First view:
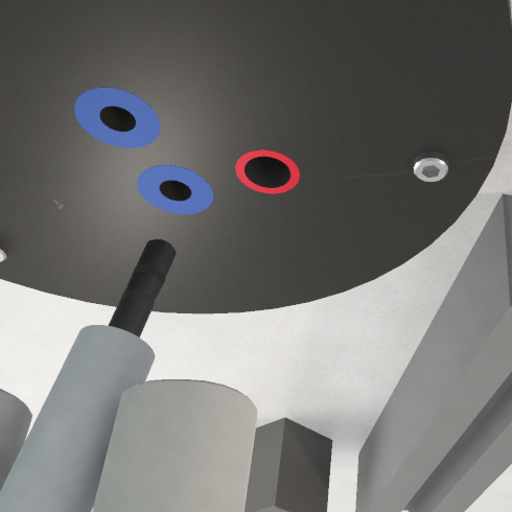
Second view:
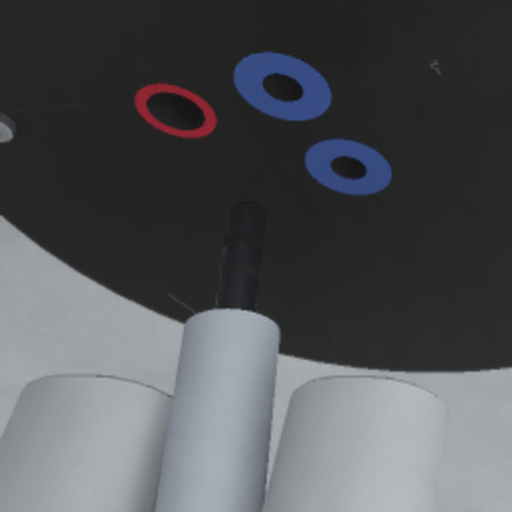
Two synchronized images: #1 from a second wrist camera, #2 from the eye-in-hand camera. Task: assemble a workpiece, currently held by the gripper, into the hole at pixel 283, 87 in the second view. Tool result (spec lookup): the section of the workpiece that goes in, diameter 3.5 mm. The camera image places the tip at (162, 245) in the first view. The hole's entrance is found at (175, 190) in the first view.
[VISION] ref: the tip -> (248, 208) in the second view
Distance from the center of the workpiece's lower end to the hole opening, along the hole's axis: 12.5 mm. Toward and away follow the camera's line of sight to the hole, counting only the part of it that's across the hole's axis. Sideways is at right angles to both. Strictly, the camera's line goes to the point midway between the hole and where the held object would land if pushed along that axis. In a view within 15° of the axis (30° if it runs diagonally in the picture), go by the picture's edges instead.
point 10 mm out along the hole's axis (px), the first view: (160, 251)
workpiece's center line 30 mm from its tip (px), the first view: (52, 489)
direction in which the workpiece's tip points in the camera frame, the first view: [0.15, -0.78, 0.60]
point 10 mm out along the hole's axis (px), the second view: (259, 160)
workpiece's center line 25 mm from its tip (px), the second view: (218, 445)
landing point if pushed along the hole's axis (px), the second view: (277, 117)
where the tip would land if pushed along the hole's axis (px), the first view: (182, 167)
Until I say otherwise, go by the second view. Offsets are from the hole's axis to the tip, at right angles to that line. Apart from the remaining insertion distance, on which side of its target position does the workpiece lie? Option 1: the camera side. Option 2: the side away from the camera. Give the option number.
2
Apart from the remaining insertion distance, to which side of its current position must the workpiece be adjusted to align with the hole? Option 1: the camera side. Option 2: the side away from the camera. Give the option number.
1
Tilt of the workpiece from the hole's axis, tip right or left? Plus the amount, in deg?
left, 8°
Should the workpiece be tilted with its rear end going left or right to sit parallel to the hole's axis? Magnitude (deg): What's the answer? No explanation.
left, 8°
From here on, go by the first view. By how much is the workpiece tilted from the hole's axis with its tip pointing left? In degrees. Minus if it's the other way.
-8
